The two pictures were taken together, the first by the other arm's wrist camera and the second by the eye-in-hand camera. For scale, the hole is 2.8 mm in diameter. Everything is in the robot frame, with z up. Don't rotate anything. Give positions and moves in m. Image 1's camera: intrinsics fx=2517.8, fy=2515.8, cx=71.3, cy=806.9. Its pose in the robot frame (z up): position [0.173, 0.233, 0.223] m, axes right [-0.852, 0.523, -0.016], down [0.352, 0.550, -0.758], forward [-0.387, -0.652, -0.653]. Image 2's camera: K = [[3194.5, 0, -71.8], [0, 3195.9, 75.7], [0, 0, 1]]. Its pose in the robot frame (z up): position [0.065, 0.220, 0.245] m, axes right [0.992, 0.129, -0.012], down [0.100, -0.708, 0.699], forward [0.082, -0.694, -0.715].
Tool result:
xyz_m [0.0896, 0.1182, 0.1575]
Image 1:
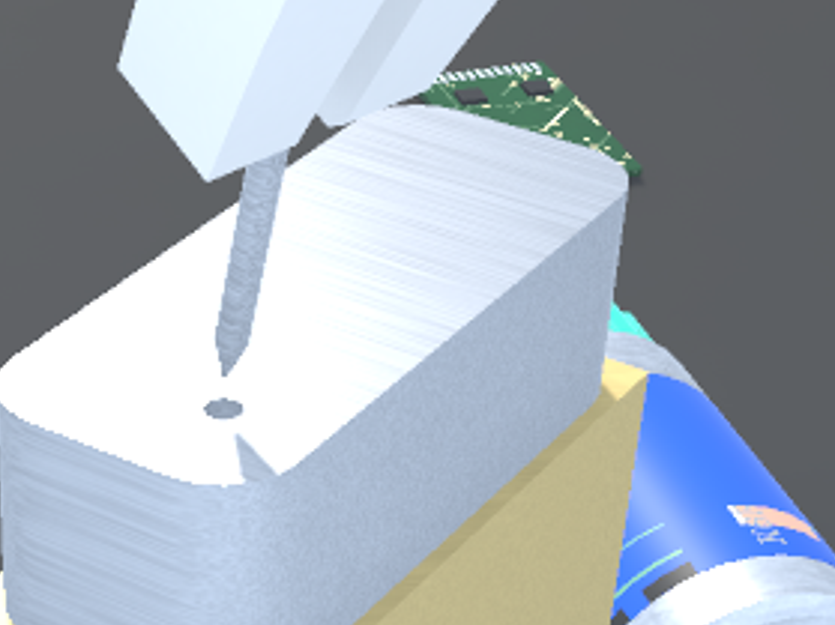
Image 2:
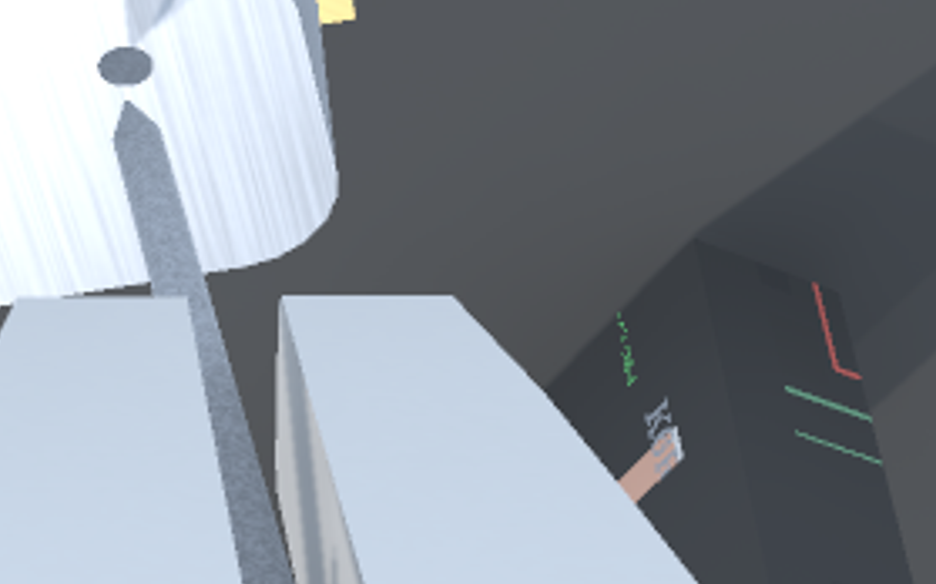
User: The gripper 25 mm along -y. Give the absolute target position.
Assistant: [0.0896, 0.0932, 0.1575]
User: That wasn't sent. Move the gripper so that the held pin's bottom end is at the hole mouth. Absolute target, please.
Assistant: [0.0896, 0.1182, 0.1549]
